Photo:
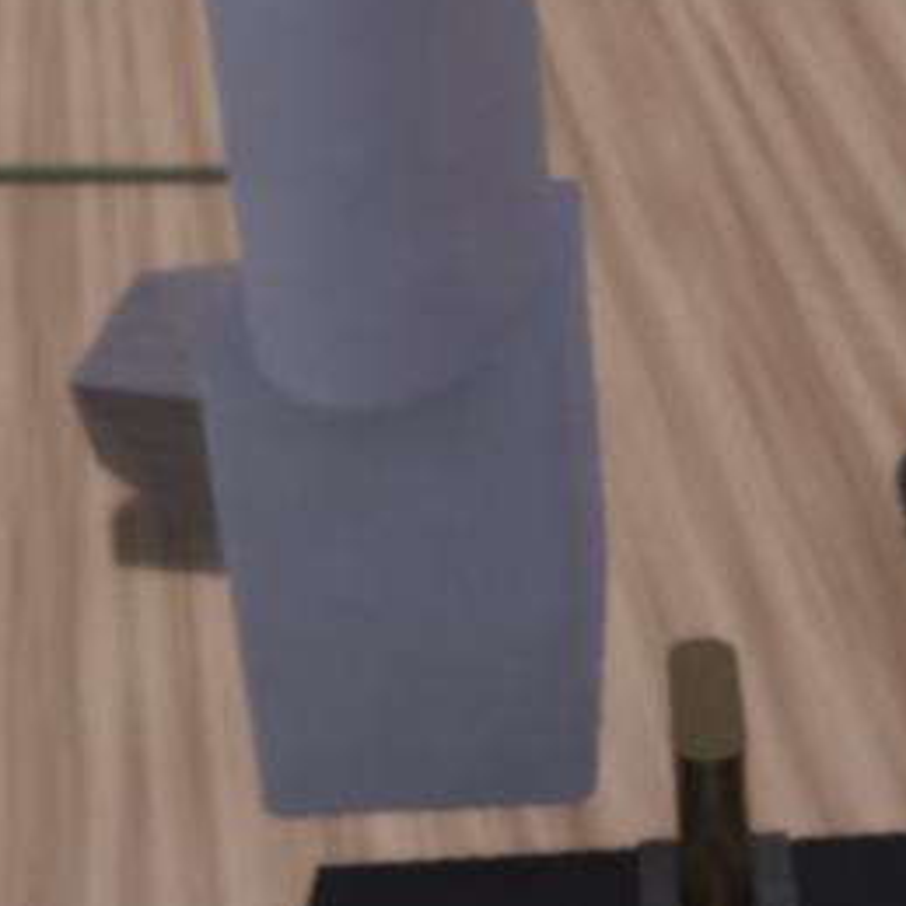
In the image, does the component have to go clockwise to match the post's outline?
No.

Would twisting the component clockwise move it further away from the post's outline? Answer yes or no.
Yes

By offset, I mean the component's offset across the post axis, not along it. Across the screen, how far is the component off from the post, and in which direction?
9.8 mm to the left

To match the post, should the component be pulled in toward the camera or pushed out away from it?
Pushed out

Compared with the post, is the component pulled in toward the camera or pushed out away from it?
Pulled in
